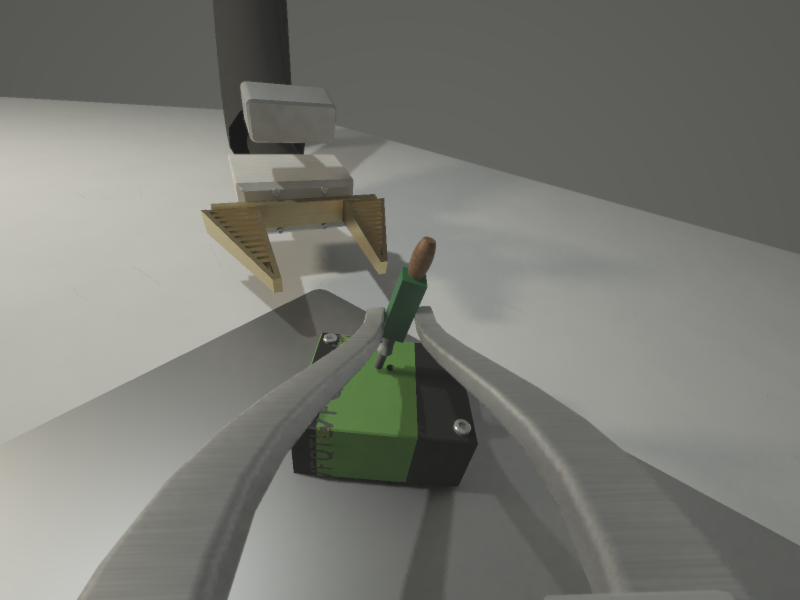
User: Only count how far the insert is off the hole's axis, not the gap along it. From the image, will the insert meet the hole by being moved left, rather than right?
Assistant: No
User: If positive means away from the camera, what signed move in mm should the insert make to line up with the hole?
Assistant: +2.5 mm
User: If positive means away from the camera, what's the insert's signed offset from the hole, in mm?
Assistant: -2.5 mm
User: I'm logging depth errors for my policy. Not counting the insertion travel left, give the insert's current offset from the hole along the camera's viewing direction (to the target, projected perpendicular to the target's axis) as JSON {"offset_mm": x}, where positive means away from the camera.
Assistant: {"offset_mm": -2.5}
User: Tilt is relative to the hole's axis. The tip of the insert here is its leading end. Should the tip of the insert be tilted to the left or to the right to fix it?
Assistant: The tip should be tilted to the right.
